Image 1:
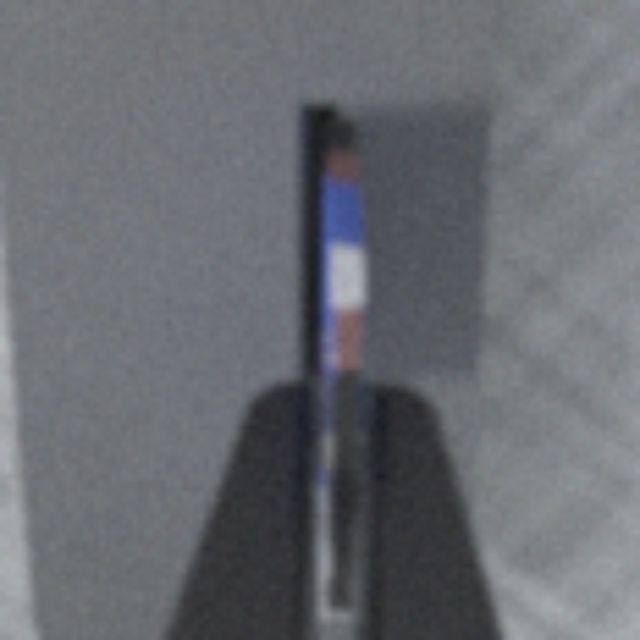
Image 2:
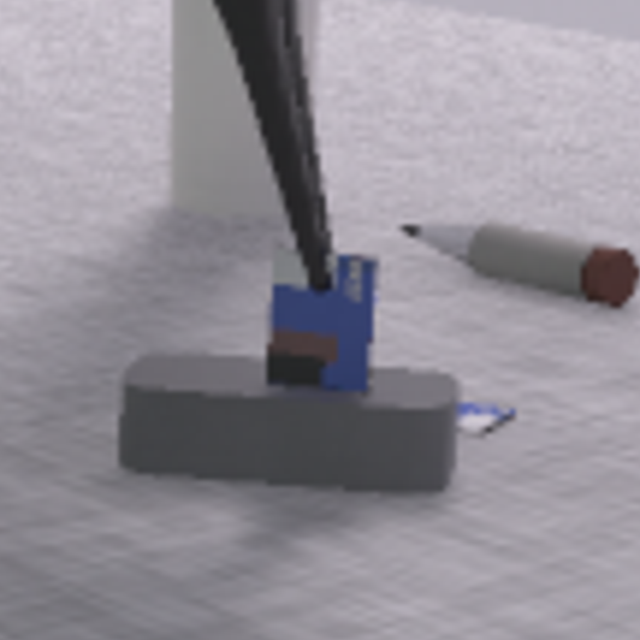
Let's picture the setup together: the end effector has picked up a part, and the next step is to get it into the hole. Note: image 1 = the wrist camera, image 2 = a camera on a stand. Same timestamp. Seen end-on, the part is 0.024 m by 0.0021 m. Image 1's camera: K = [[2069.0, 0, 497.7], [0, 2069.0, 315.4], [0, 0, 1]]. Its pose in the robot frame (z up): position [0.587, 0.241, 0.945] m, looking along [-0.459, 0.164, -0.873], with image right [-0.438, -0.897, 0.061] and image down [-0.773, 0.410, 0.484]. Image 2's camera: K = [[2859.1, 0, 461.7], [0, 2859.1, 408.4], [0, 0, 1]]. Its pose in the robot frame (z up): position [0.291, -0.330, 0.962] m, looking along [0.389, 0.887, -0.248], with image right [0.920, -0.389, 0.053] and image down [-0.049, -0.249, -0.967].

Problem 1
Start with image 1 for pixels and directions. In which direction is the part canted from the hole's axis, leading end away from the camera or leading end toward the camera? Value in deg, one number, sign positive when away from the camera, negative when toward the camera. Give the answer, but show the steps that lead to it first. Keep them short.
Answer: If it were straight, the part would be seen about 27° from end-on
It's seen about 25° from end-on
Its back end leans 27 - 25 = 2° toward the camera, so its leading end points away from the camera
Answer: 2
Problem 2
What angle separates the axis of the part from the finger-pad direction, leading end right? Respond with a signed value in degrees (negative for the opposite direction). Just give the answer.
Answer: -1
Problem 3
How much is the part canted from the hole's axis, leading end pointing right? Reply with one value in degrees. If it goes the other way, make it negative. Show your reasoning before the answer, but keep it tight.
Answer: Leading end at [338, 258]
30 mm back along its center line: [342, 451]
If it were straight, that would be at [335, 465]
The difference has a component of 7.2 px right
At about 15.1 px/mm, that's 7.2 / 15.1 = 0.5 mm
Its back end leans asin(0.5 / 30) = 1° that way, so its leading end points left
Answer: -1
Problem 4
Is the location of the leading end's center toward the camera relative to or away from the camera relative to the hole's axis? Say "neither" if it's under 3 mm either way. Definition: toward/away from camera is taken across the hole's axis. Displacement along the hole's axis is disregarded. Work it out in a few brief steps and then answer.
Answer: Image 1: leading end at [338, 258], hole at [321, 249]
Image 2: leading end at [316, 386], hole at [319, 387]
Let g be the gap along the axis, d the offset away from image 1's camera, and s the offset to the right in image 1
s ≈ 1.3 mm
In image 1 it looks 0.6 mm out along the axis: 0.46 g + 0.89 d - 0.01 s = 0.6
In image 2 it looks 0.3 mm out along the axis: 0.97 g + 0.04 d - 0.24 s = 0.3
Solving: g = 0.6 mm, d = 0.4 mm
Answer: neither
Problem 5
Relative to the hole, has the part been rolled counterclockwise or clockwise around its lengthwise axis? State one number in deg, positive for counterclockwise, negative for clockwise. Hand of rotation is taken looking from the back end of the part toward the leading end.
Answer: -1
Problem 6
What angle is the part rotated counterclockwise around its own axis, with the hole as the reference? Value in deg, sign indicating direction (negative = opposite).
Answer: -1
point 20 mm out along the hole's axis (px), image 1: [317, 378]
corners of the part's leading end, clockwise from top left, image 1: [328, 116], [355, 116], [347, 390], [321, 390]
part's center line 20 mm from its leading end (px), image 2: [323, 303]
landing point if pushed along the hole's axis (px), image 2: [316, 388]
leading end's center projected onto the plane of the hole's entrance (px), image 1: [338, 254]
